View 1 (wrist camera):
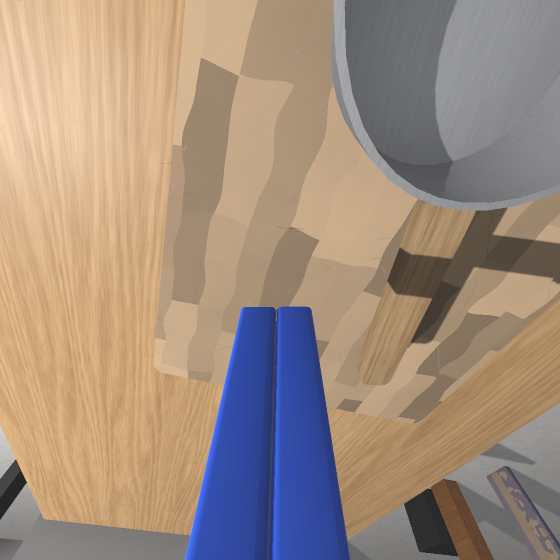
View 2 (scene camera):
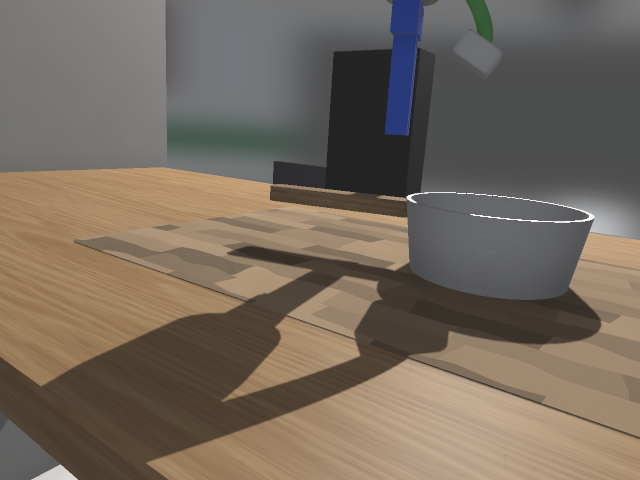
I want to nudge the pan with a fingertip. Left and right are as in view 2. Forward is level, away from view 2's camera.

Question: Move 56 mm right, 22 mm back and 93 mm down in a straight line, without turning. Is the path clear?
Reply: Yes
